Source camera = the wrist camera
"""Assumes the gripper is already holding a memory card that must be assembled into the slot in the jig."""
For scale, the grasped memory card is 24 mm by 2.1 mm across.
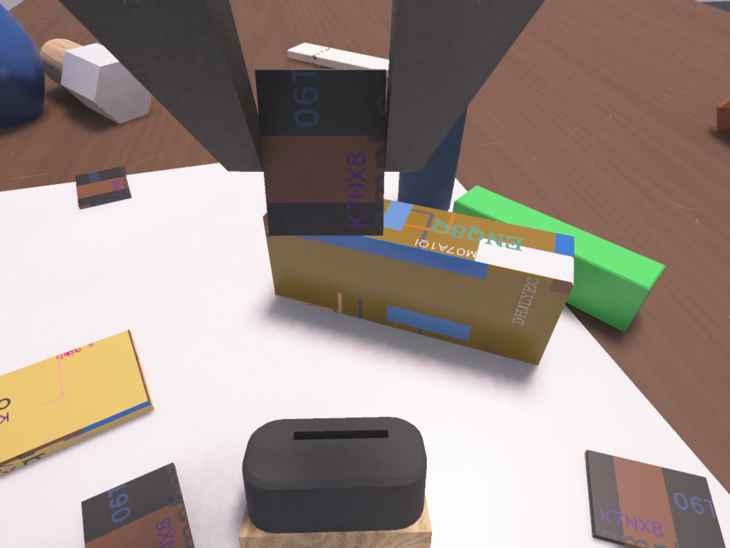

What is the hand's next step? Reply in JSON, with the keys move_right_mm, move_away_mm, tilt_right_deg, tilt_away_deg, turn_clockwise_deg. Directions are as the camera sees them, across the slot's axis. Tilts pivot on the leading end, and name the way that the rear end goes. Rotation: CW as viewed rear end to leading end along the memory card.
{"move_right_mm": 2.1, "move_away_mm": 0.5, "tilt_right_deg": 0, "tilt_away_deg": 0, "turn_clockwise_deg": -2}
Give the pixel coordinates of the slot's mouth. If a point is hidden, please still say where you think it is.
(340, 434)
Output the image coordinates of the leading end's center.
(326, 234)
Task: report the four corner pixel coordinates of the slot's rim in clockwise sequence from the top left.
(293, 431), (387, 429), (388, 437), (292, 440)
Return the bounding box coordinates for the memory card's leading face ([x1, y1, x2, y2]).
[268, 233, 383, 236]
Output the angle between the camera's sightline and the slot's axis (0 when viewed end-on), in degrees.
48°
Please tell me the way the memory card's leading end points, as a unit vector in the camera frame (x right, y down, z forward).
[0.00, 0.91, 0.41]
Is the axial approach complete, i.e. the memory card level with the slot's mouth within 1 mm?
No
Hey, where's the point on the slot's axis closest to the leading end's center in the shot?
(336, 233)
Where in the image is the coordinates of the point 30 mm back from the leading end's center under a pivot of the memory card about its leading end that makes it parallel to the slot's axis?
(321, 80)
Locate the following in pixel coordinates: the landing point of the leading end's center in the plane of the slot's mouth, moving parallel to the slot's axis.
(333, 436)
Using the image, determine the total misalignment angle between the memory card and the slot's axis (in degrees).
0°
